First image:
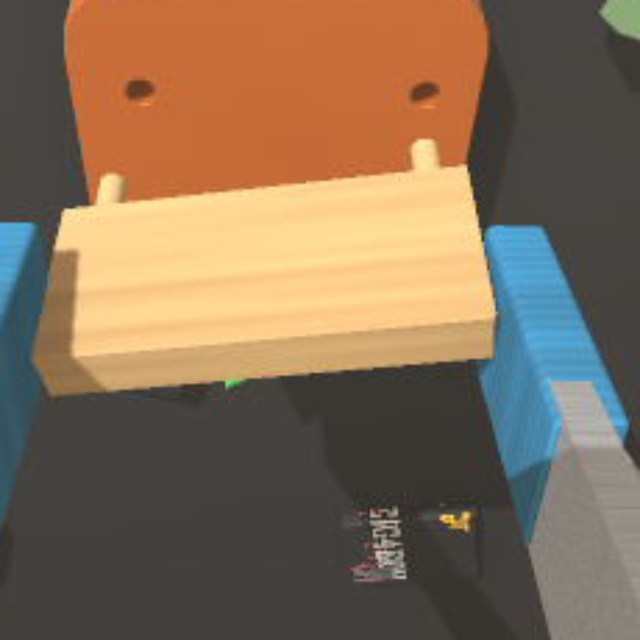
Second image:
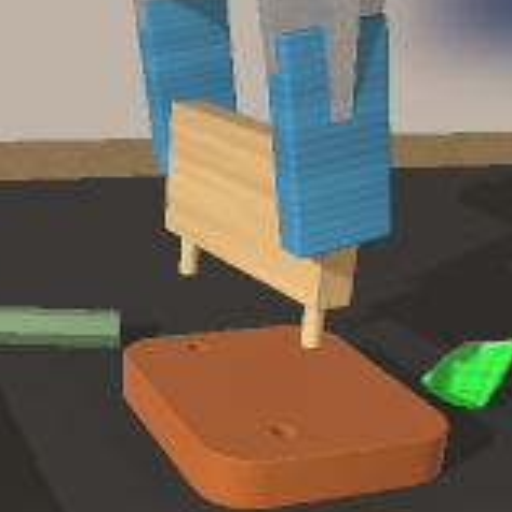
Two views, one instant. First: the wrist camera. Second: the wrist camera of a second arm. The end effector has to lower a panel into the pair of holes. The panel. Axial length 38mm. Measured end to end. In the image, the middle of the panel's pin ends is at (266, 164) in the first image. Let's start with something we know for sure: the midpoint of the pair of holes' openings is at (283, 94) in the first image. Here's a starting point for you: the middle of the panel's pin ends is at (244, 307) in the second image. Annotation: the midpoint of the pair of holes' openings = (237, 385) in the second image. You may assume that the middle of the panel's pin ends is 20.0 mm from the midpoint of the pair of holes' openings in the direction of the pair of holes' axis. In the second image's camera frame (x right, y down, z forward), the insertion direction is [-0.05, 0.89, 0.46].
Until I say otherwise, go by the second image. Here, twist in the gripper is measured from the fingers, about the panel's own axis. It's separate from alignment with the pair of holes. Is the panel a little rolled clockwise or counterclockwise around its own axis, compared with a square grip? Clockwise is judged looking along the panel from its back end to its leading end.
counterclockwise
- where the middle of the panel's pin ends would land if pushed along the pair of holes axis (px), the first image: (266, 87)
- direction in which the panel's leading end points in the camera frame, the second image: [-0.06, 0.88, 0.47]
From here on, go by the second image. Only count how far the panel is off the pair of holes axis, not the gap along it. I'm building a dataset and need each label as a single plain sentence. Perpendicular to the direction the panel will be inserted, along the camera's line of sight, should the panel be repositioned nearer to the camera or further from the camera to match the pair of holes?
It should be repositioned further from the camera.
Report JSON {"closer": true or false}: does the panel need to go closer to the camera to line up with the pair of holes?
{"closer": false}
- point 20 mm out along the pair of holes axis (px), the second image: (244, 302)
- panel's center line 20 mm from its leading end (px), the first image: (264, 257)
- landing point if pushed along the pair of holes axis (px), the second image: (237, 391)
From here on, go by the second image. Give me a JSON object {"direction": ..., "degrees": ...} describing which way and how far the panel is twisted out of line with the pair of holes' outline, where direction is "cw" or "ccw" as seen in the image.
{"direction": "ccw", "degrees": 9}
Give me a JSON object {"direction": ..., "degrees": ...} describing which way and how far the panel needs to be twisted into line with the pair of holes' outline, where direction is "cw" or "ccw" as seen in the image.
{"direction": "cw", "degrees": 9}
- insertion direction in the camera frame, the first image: [-0.01, -0.74, 0.67]
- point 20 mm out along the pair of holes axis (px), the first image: (284, 171)
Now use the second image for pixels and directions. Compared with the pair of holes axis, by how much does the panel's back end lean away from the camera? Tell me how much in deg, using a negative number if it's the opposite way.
-1
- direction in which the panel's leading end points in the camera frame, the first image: [0.00, -0.74, 0.67]
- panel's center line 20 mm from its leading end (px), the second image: (253, 216)
